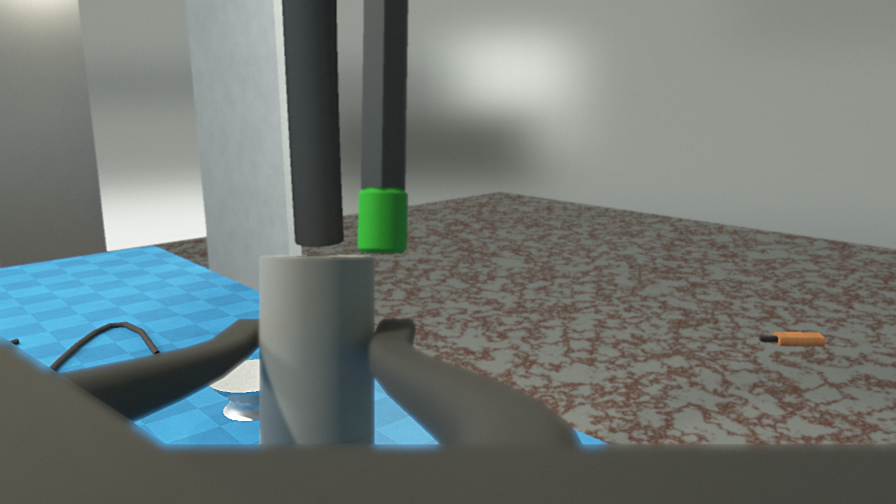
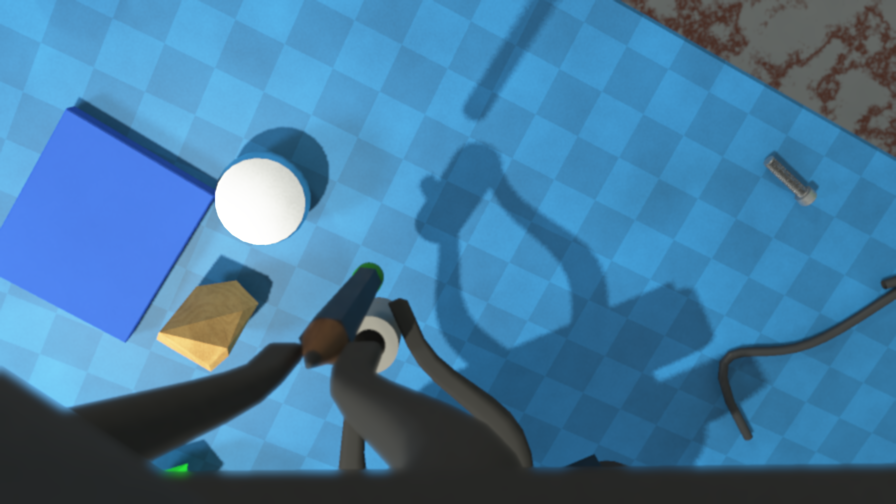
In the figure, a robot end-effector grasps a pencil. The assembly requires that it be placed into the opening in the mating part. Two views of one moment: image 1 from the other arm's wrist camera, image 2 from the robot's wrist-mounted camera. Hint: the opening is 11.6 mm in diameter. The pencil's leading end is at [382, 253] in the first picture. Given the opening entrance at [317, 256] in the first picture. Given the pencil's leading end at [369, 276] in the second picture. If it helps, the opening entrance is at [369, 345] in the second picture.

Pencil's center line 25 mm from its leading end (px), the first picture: [384, 135]
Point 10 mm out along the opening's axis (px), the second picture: [366, 351]
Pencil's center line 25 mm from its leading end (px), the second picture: [363, 285]
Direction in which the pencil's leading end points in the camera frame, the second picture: [-0.03, -0.07, 1.00]
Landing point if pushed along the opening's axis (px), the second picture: [369, 276]
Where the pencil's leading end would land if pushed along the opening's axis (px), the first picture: [382, 254]
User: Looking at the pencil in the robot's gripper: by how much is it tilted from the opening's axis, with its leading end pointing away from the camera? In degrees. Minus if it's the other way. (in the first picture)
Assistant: 0
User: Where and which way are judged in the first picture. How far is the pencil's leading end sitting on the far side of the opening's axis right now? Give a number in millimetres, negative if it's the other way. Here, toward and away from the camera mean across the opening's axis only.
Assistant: 20.8
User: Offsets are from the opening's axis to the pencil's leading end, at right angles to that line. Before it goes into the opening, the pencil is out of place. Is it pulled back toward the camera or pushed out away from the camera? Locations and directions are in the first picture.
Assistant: Pushed out
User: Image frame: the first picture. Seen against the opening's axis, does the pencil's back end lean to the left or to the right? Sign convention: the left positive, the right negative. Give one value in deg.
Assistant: -1
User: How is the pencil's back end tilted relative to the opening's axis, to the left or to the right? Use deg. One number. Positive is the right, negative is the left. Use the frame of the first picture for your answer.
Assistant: 1
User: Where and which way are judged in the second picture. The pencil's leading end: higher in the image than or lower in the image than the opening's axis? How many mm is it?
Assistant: 24.3 mm higher
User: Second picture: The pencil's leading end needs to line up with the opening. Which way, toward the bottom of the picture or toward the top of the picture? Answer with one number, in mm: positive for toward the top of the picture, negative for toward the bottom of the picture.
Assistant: -24.3
